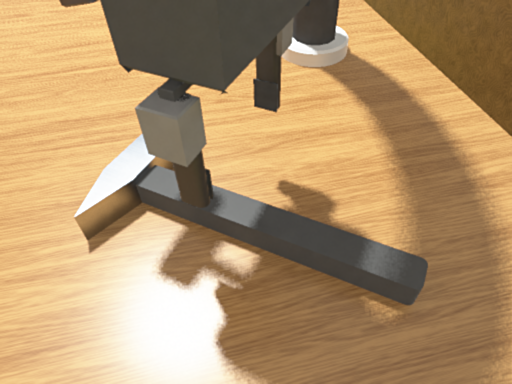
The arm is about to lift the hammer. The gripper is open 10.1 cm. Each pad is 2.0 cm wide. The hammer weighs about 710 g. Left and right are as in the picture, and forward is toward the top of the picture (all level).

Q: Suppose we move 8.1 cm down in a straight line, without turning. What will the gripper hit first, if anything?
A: The table
